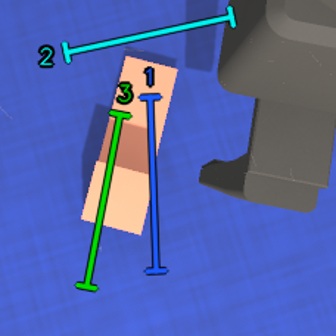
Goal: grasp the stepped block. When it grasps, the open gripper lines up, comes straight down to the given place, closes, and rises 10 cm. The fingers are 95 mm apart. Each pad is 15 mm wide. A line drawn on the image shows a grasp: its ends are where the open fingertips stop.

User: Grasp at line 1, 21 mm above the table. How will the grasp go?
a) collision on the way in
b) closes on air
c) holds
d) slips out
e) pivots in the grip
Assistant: d
